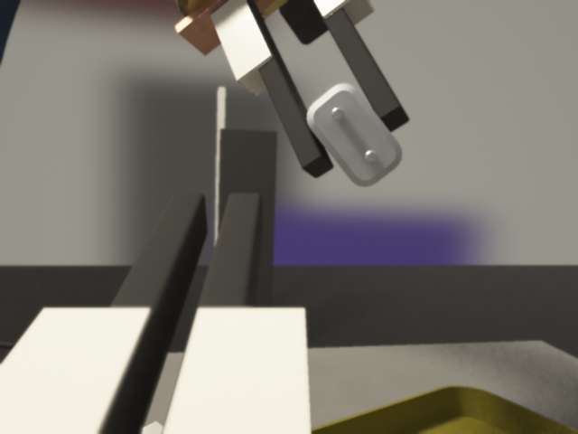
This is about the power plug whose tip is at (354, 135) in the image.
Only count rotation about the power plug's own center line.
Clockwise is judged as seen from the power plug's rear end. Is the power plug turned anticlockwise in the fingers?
no
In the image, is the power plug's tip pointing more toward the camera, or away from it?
toward
